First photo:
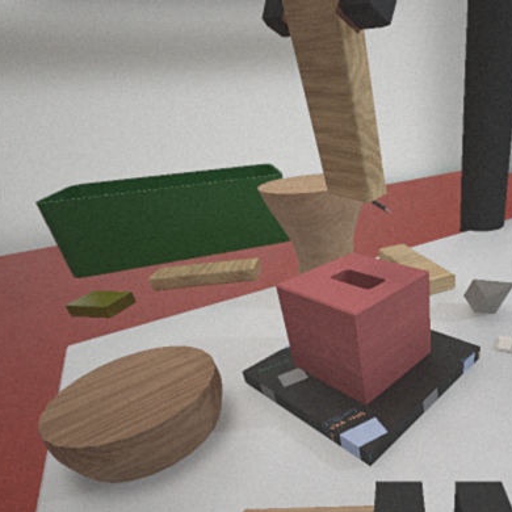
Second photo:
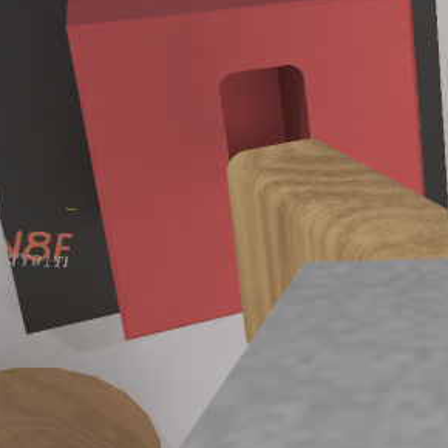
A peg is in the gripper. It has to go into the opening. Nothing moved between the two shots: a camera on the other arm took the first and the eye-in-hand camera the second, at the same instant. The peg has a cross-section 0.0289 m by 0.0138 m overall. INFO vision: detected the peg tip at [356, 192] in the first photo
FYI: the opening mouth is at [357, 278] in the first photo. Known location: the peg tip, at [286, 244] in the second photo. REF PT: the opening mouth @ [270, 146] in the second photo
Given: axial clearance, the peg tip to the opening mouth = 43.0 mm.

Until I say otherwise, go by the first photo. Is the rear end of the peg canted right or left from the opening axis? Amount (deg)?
Left, 4.7 degrees
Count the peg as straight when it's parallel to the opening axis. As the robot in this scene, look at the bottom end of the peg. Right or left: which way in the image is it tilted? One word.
right
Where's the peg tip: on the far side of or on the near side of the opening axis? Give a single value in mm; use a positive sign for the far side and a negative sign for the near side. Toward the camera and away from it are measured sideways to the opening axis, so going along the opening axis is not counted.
+2
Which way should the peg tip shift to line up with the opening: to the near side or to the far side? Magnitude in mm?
Near side, 2 mm
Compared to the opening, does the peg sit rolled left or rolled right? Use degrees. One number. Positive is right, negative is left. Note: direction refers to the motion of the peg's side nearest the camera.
-2.2
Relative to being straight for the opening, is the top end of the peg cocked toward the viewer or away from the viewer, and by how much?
Toward the viewer, 10.4°
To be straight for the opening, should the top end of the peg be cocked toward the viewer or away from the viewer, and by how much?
Away from the viewer, 10.4°
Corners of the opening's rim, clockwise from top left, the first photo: [327, 277], [347, 268], [387, 279], [368, 290]
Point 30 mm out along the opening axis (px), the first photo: [350, 221]
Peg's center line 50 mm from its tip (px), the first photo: [333, 68]
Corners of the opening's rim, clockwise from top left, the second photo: [217, 74], [302, 62], [318, 212], [238, 229]
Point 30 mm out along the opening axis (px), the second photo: [304, 209]
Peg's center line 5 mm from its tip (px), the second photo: [300, 255]
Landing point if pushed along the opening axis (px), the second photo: [241, 145]
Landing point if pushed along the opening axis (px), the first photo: [365, 276]
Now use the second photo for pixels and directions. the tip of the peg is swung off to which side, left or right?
left
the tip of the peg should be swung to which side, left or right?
right
